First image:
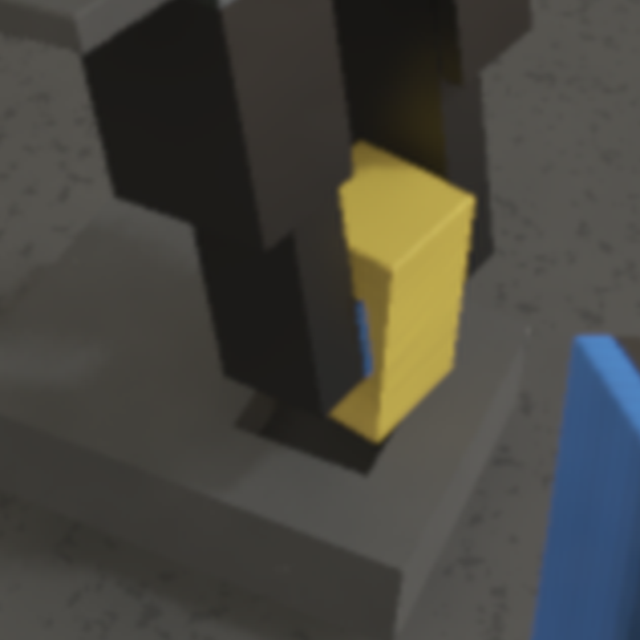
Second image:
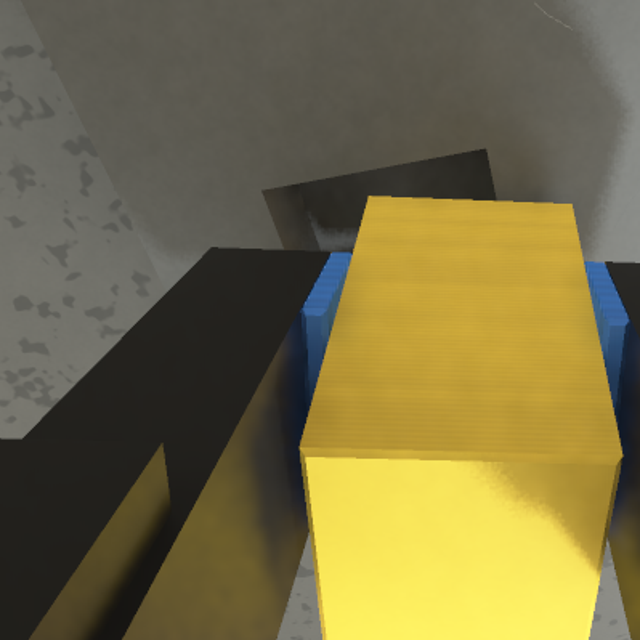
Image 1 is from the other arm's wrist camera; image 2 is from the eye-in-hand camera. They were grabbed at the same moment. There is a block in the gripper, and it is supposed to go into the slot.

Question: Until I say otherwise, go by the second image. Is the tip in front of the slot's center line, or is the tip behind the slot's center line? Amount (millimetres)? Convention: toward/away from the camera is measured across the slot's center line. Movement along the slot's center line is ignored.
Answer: behind, 1 mm
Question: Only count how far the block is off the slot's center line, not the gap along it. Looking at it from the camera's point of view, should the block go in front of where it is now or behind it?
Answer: front
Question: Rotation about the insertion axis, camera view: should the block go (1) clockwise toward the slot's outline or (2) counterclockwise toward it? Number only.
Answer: 2
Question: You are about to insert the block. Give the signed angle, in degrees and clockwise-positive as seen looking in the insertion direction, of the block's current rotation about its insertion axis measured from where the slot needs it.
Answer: +13°
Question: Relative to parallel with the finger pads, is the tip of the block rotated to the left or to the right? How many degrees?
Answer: 0°
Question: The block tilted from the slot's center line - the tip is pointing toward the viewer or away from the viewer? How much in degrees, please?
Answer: 0°
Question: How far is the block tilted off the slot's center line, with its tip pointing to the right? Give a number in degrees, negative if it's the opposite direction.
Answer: 2
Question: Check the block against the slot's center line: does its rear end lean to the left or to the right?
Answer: left
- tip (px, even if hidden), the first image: (362, 375)
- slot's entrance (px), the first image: (329, 402)
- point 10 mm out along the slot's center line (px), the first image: (332, 365)
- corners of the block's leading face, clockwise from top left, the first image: (276, 382), (350, 314), (447, 369), (376, 441)
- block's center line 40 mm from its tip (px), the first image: (374, 216)
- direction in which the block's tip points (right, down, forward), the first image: [0.00, 0.65, 0.76]
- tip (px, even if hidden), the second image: (468, 284)
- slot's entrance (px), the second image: (401, 266)
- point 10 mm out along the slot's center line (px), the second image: (396, 310)
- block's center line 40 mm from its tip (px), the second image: (459, 529)
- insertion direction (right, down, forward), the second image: [-0.05, -0.56, 0.83]
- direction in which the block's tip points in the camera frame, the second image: [-0.02, -0.56, 0.83]
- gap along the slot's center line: 2 mm
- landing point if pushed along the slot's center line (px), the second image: (468, 277)
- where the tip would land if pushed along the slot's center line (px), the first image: (362, 381)
